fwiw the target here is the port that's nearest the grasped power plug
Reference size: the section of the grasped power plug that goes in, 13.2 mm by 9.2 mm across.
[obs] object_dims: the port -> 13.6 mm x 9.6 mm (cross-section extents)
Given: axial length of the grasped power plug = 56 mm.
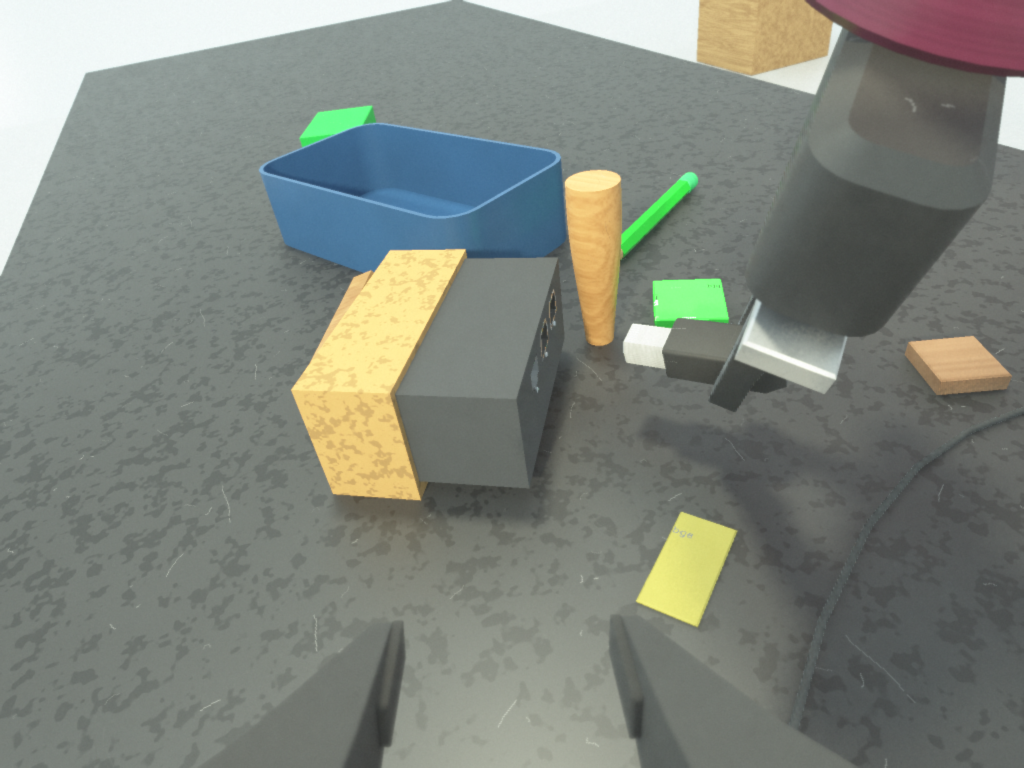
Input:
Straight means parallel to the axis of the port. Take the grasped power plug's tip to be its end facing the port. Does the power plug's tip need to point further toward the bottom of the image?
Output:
Yes
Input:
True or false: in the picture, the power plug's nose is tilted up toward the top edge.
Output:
True
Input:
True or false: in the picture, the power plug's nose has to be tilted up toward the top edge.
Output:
False
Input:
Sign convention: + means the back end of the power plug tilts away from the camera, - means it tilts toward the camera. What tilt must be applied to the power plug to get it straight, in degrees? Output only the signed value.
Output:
+18.2
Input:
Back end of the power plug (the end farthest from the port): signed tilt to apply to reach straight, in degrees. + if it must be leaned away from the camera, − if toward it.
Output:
18.2°
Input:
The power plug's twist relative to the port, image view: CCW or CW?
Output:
CCW
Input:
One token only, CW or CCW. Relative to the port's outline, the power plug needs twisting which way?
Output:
CW
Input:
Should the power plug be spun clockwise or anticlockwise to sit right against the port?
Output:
clockwise
